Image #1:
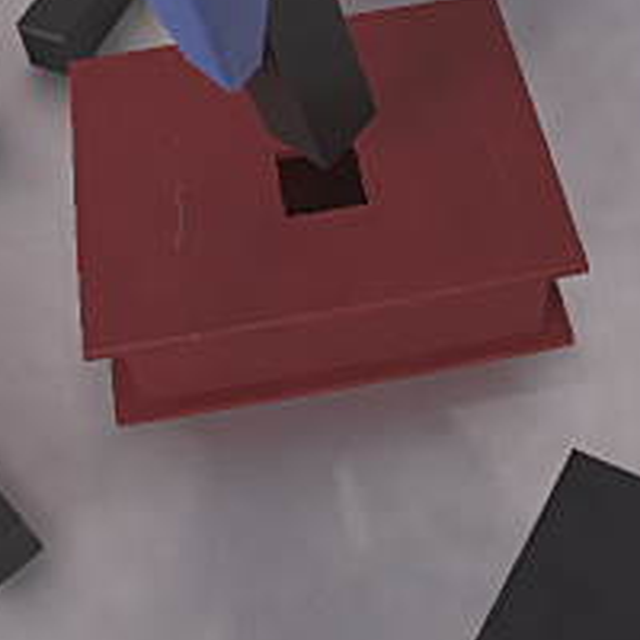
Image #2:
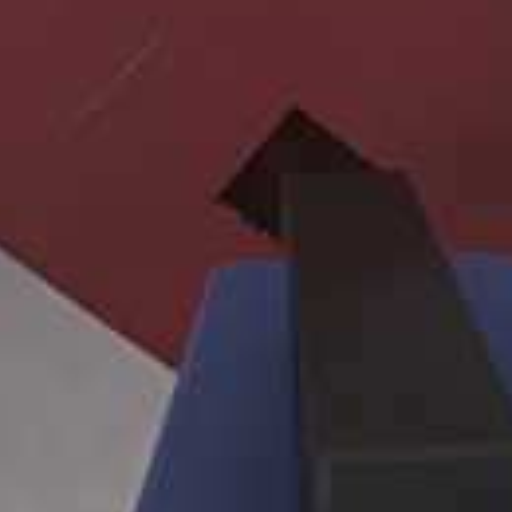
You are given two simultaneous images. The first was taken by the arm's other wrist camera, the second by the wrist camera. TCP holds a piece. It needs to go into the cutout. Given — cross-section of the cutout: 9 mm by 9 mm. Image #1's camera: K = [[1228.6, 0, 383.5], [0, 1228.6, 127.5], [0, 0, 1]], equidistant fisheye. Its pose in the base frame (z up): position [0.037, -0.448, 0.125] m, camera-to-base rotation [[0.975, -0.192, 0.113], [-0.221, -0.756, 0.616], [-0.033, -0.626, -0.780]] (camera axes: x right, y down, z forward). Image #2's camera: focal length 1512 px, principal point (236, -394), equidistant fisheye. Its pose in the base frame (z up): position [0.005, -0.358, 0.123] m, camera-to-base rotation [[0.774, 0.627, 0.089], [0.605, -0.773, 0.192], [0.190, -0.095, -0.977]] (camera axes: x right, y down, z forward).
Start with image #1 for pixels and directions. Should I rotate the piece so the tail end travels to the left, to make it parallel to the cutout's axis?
no
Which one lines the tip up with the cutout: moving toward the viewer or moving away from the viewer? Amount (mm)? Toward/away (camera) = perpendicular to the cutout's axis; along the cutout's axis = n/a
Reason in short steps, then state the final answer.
Image #1: tip at (323, 125), cutout at (321, 176)
Image #2: tip at (342, 225), cutout at (301, 187)
Let g be the gap along the axis, d the offset away from image #1's camera, and s the offset to the right in image #1
s ≈ 0.9 mm
In image #1 it looks 5.3 mm out along the axis: 0.6 g + 0.8 d = 5.3
In image #2 it looks 0.4 mm across the axis (right is positive): 0.99 d + 0.14 s = 0.4
Solving: g = 8.5 mm, d = 0.3 mm
So: toward, 0.3 mm
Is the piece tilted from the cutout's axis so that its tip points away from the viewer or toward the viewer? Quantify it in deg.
away, 6°
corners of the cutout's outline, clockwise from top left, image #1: (274, 151), (354, 138), (369, 202), (286, 217)
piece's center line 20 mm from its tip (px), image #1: (275, 11)
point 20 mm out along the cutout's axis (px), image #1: (306, 53)
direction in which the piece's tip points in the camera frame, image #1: [0.18, 0.51, 0.84]
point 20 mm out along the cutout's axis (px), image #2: (377, 275)
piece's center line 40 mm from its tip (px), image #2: (405, 470)
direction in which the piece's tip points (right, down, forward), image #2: [0.00, 0.13, 0.99]
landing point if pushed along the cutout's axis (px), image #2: (312, 191)
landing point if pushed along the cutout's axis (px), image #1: (329, 173)
